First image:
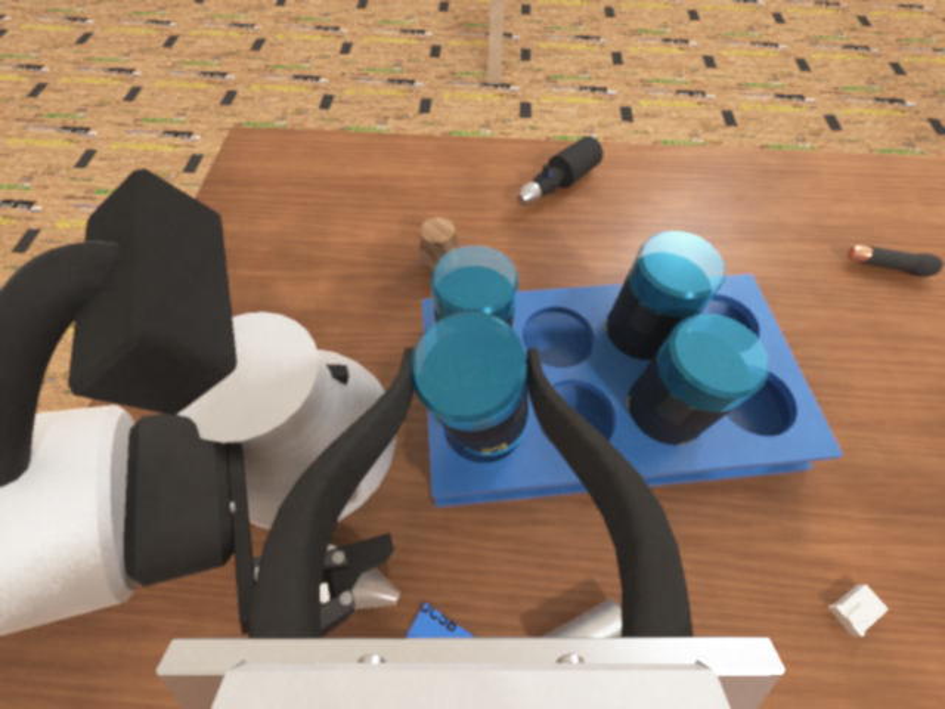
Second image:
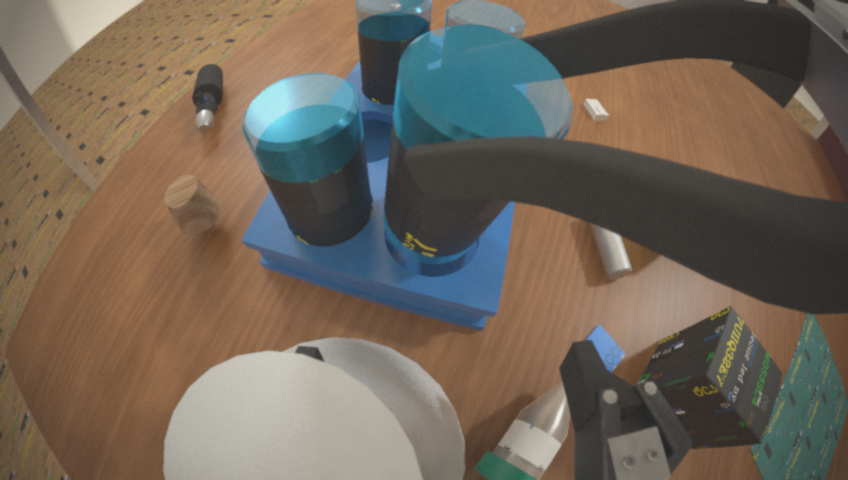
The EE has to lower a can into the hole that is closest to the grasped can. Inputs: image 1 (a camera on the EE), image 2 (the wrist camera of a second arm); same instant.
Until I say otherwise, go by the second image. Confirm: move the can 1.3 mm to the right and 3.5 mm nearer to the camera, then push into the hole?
No. Tilt the can's rear end 7° to the left and 9° further from the camera, pivoting on its lower end. Then make that move, and slide it straight in.
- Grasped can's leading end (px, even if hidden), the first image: (488, 416)
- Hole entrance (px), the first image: (483, 423)
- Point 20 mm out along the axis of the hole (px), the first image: (484, 409)
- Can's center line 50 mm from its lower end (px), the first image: (478, 391)
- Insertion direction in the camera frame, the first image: [0.00, 0.49, 0.87]
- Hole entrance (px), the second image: (432, 232)
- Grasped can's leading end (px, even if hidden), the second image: (431, 219)
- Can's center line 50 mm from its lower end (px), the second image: (456, 160)
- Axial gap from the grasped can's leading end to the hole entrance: 6.0 mm
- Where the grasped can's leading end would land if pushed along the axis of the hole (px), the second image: (430, 225)
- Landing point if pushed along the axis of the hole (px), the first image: (488, 420)

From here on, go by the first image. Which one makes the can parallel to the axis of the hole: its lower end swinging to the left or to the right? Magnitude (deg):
Left, 7°

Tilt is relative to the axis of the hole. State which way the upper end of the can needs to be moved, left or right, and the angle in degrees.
Right, 7 degrees
